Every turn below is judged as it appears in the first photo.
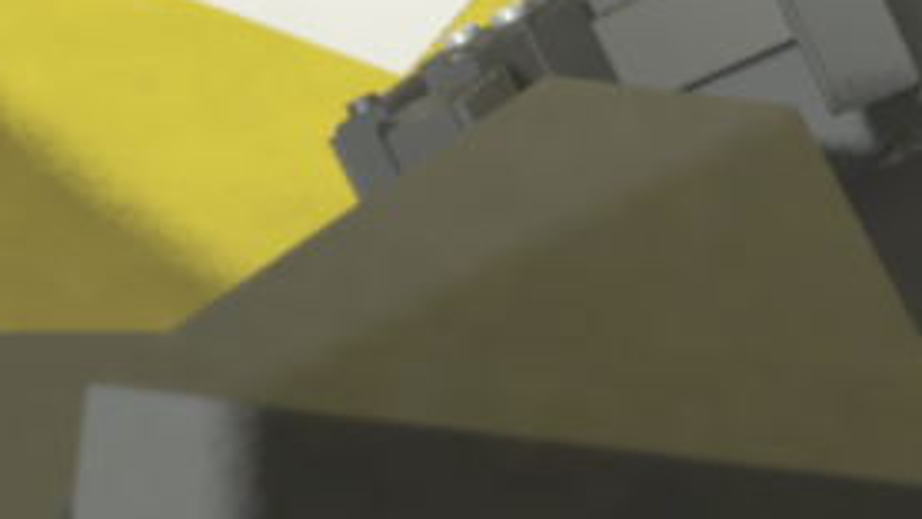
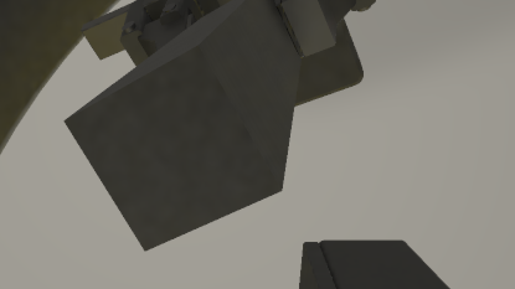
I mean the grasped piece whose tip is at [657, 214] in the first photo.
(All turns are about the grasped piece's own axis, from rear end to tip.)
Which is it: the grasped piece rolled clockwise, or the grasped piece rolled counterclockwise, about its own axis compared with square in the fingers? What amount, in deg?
Clockwise, 7°
